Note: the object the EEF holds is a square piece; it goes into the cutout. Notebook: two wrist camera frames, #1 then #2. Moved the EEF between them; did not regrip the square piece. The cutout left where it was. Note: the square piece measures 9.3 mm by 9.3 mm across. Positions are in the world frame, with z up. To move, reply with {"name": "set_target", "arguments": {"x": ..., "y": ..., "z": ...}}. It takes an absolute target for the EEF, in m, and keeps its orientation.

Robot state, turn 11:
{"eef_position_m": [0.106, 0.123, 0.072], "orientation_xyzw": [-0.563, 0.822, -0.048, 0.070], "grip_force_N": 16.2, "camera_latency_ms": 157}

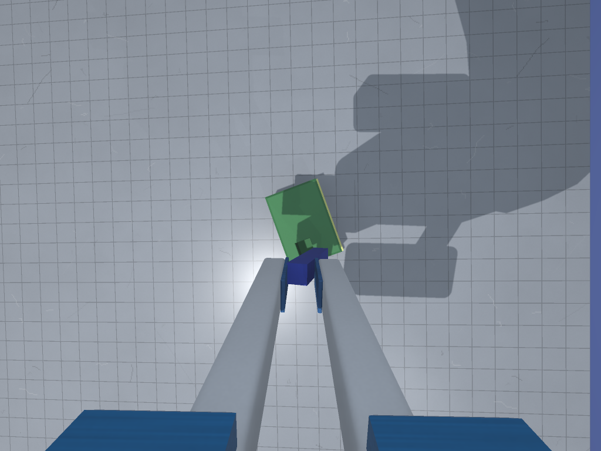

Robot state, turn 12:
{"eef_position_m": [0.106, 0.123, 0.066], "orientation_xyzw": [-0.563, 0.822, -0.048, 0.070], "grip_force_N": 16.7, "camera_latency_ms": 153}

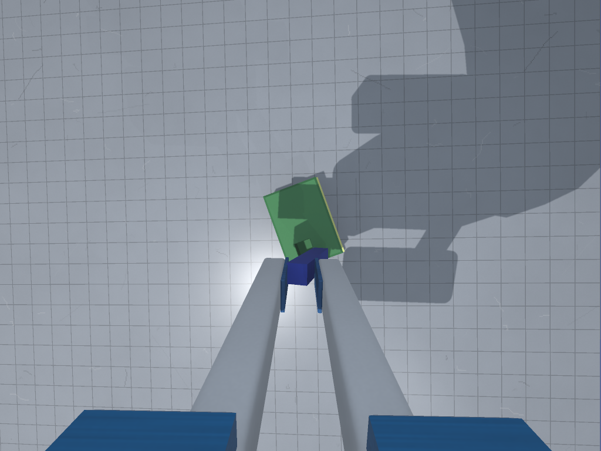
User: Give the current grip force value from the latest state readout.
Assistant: 16.7 N
